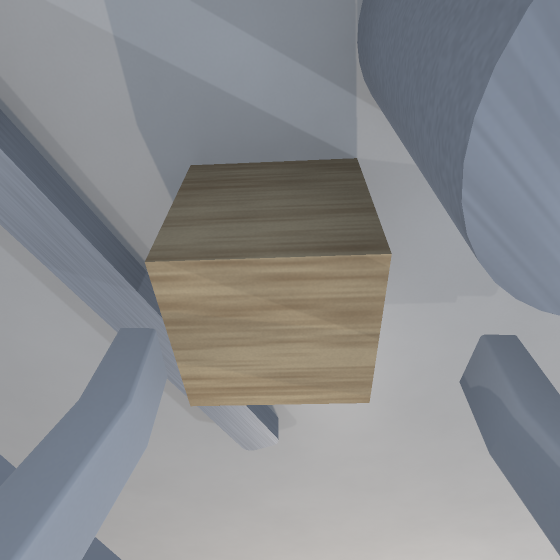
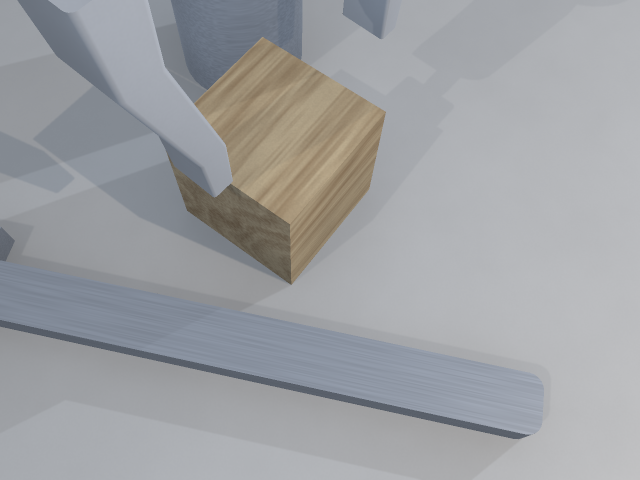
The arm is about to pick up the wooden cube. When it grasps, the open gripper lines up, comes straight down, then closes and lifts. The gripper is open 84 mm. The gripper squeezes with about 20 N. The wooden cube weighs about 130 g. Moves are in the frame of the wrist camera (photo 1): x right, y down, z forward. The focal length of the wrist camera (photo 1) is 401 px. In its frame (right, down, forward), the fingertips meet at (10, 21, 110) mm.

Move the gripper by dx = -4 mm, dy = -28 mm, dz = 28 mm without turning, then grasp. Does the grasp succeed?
Yes.
